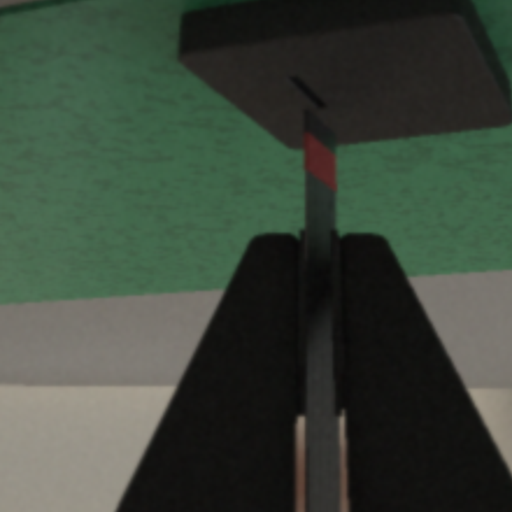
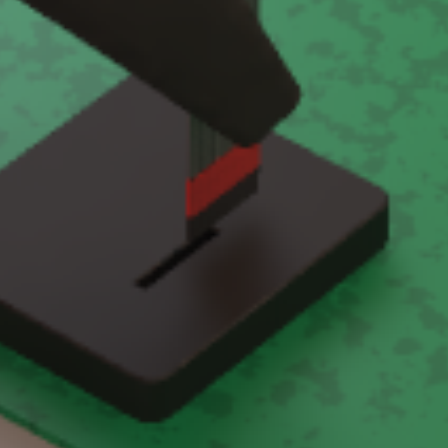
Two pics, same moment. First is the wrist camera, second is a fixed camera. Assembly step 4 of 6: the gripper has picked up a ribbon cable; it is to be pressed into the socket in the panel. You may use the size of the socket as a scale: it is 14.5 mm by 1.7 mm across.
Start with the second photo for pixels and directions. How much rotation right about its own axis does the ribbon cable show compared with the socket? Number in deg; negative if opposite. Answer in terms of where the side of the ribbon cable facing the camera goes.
0
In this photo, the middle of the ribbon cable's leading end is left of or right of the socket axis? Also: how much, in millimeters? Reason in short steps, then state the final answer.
Tip at (222, 215), socket at (177, 256)
Gap along the axis ≈ 2.0 mm
Pushed straight in, it lands at (222, 227)
Its miss has a component of 45.3 px right
Scale that way ≈ 7.94 px/mm
Offset = 45.3 / 7.94 = 5.7 mm
=> 5.7 mm right
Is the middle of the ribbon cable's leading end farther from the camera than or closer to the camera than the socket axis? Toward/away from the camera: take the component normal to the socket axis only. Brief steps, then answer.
The second photo: tip at (222, 215), socket at (177, 256)
The first photo: tip at (320, 122), socket at (307, 93)
Let g be the gap along the axis, d the offset away from the second photo's camera, and s the offset to the right in the second photo
s ≈ 5.7 mm
In the second photo it looks 5.2 mm out along the axis: 0.77 g + 0.64 d = 5.2
In the first photo it looks 2.1 mm across the axis (right is positive): 0.87 d - 0.5 s = 2.1
Solving: g = 2.0 mm, d = 5.7 mm
=> farther
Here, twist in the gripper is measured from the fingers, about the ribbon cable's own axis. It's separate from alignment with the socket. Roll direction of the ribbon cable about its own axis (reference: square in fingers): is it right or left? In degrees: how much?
21° right
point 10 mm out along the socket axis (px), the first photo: (307, 154)
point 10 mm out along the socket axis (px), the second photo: (177, 195)
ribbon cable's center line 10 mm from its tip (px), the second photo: (223, 153)
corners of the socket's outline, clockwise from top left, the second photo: (134, 282), (208, 225), (219, 231), (144, 288)
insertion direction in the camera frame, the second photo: [0.02, 0.73, 0.68]
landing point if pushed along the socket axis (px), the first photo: (320, 110)
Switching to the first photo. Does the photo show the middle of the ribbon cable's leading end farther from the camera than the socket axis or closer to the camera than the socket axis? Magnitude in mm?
7.8 mm farther
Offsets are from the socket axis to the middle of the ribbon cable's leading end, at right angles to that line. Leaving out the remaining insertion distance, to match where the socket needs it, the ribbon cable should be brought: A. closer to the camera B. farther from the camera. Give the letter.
A
